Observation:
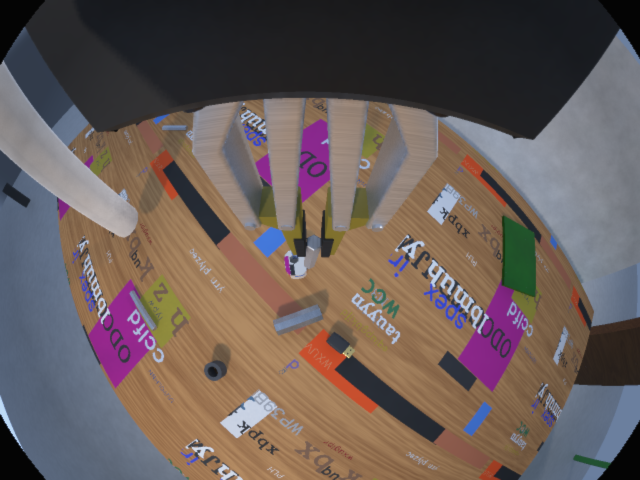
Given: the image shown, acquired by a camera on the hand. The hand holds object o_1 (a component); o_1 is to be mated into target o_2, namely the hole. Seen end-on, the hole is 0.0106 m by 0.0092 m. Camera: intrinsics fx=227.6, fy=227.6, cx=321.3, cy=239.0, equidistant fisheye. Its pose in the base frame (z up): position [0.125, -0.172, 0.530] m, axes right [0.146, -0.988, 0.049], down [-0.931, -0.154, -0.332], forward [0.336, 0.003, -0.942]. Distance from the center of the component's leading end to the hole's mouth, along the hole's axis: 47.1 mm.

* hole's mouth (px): (294, 259)
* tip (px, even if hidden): (309, 263)
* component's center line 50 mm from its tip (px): (312, 248)
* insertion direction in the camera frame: [-0.05, 0.33, 0.94]
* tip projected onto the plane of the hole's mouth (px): (309, 274)
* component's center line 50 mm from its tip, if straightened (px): (308, 245)
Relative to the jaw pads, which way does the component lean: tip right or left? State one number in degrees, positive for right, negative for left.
-3
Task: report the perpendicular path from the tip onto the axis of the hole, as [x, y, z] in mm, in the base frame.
[13.2, 18.5, 0.0]
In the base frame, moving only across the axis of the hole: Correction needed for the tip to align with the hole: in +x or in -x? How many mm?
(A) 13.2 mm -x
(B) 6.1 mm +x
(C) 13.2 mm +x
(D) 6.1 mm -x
C
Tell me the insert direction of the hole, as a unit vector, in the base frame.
[0.00, 0.00, -1.00]
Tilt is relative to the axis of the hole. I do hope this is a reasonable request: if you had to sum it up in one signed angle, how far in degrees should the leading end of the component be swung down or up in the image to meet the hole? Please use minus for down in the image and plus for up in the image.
-2°
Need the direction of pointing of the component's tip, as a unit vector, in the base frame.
[0.03, 0.05, -1.00]
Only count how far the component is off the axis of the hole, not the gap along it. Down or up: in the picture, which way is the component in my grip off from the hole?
down
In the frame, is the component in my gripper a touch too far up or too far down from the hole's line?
down
